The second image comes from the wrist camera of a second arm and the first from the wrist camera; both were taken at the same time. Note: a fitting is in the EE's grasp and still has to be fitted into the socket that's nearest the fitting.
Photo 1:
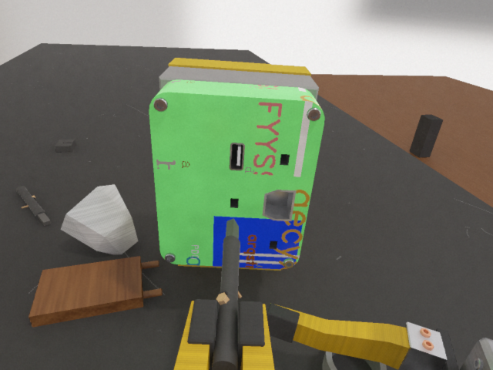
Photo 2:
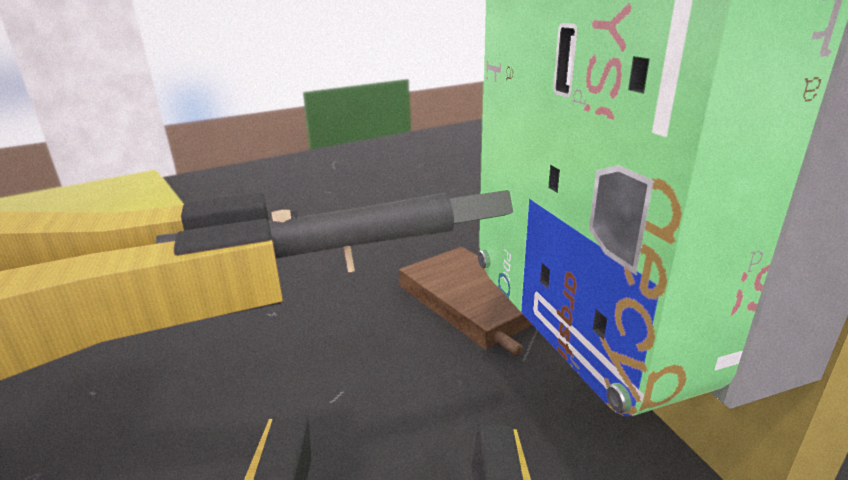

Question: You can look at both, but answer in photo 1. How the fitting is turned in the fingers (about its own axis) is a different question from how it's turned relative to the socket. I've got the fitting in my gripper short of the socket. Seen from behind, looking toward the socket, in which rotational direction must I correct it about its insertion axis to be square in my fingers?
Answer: Clockwise

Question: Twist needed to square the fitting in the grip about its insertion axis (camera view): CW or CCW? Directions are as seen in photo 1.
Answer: CW

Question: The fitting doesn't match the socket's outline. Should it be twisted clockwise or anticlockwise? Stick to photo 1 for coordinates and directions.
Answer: clockwise

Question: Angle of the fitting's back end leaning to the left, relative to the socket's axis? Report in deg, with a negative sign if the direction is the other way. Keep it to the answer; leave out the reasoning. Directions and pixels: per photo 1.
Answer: 0

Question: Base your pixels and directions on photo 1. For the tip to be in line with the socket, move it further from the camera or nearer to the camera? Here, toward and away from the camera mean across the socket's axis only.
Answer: nearer
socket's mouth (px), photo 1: [234, 203]
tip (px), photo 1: [232, 223]
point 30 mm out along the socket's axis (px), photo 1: [232, 241]
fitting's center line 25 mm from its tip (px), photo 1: [230, 258]
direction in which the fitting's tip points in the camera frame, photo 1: [0.00, -0.49, 0.87]
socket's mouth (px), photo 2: [553, 178]
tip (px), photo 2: [508, 202]
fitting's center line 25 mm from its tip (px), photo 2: [403, 219]
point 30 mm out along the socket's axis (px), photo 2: [431, 197]
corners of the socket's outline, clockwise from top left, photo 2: [550, 164], [560, 169], [557, 193], [548, 187]
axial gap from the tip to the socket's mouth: 11.4 mm
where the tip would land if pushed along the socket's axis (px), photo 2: [551, 195]
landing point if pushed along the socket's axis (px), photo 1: [233, 210]
